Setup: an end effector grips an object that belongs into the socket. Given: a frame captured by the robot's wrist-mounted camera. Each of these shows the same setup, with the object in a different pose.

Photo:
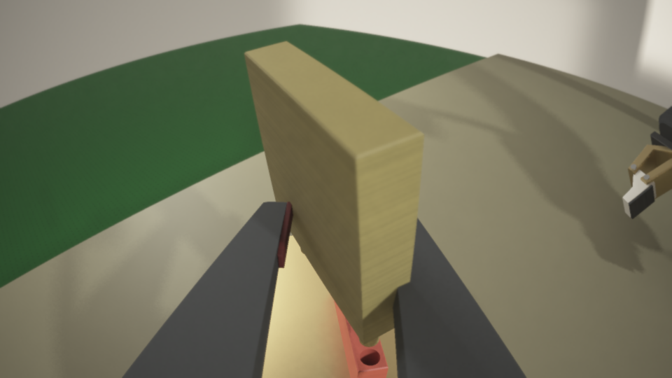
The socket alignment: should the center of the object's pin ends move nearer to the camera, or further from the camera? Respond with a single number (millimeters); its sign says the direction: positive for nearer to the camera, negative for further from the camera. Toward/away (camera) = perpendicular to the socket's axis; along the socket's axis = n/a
-0.6
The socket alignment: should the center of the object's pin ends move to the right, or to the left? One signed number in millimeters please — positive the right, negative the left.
7.3
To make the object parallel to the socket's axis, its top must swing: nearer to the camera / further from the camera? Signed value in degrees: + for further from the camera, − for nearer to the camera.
8
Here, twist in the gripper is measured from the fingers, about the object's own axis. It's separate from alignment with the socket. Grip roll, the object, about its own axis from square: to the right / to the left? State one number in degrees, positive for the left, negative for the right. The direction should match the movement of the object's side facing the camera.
-30

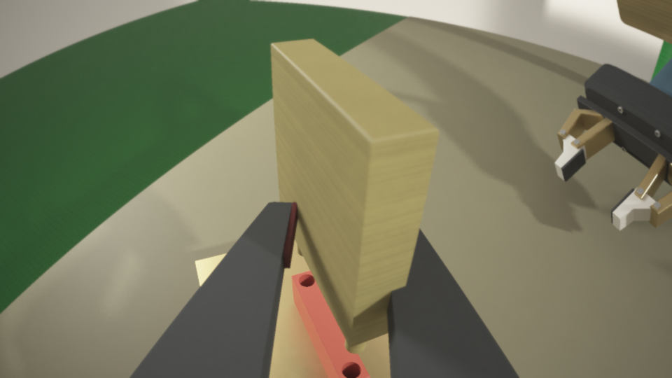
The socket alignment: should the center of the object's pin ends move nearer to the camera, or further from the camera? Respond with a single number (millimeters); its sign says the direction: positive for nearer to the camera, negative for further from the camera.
0.0
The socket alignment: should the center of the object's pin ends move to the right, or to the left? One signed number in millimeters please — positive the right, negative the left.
-0.1
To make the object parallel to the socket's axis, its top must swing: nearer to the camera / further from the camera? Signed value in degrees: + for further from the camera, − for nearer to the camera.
-1
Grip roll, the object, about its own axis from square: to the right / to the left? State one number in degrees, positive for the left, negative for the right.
-25

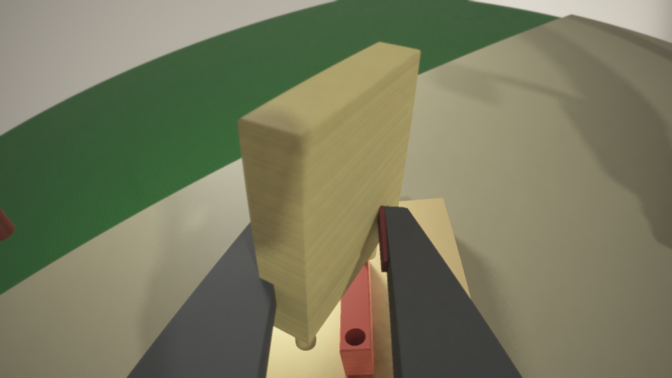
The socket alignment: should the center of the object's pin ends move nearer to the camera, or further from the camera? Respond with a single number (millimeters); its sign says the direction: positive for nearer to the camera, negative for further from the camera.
-5.3
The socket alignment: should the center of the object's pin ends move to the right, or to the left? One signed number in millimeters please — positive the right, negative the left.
5.6
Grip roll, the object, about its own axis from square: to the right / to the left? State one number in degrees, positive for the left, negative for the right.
27

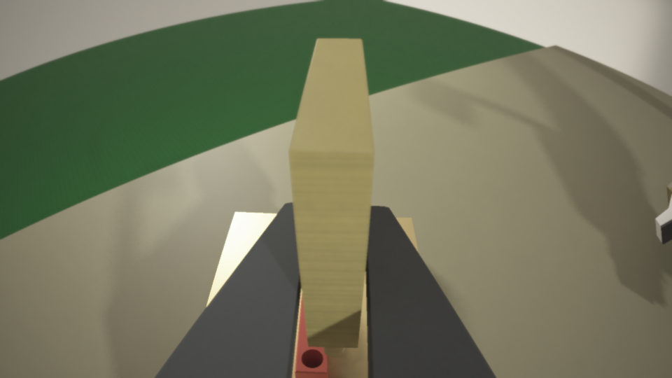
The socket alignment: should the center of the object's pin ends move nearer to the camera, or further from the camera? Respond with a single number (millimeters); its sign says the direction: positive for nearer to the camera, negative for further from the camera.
2.9
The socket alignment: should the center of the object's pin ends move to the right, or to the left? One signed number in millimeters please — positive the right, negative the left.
-6.7
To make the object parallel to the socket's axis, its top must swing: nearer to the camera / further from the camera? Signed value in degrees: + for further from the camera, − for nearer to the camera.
2
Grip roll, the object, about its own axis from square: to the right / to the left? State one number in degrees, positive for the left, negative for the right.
0

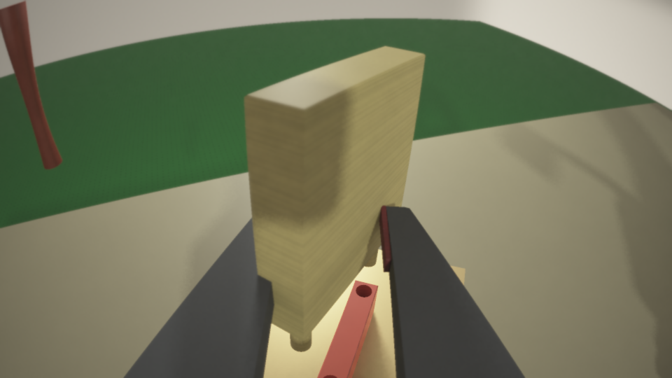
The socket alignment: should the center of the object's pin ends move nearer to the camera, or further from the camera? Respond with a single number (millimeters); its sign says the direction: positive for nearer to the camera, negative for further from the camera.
0.9
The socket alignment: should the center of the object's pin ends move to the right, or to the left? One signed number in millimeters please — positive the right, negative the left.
4.7
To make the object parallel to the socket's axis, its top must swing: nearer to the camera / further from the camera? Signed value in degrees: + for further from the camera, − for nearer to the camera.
-3
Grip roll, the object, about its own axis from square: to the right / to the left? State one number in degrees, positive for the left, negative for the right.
29
